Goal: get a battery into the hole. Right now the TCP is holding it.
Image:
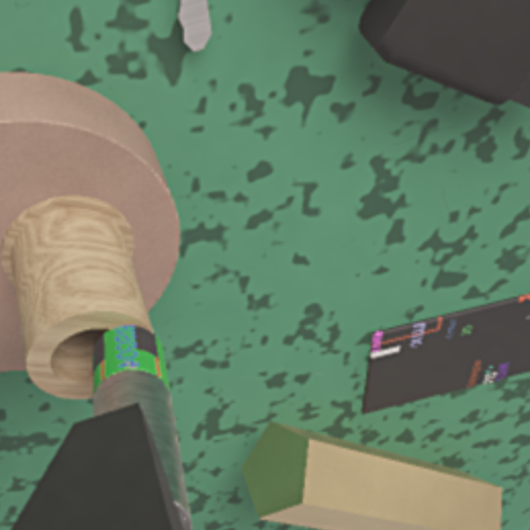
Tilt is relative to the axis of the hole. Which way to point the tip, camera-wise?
Toward the camera.
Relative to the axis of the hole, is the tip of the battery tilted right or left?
right
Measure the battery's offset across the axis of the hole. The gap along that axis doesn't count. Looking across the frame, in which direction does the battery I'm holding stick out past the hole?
To the right.
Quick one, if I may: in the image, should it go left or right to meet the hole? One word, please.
left
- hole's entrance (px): (92, 357)
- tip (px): (128, 355)
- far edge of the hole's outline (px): (99, 382)
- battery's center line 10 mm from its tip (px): (130, 382)
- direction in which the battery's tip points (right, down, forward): [-0.09, -0.48, 0.87]
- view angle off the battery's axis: 31 deg
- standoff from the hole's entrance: 2 mm
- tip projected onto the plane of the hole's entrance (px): (126, 347)
